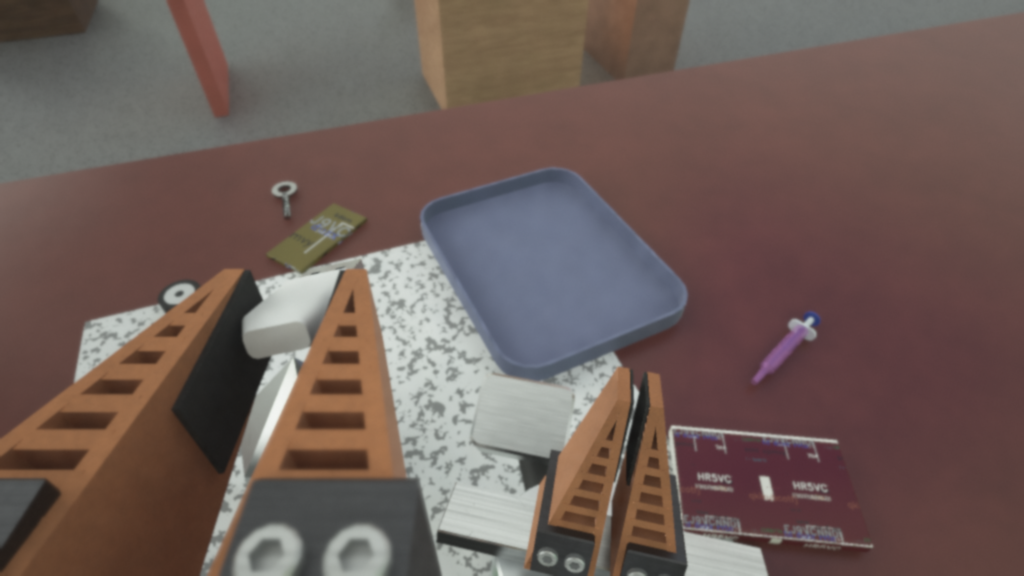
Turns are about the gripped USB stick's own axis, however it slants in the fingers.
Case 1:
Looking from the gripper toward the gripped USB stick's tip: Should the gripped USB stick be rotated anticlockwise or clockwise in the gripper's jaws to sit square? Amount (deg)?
clockwise, 11 degrees
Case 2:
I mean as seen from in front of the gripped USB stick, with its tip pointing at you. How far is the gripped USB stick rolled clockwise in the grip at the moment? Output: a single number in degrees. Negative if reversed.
11
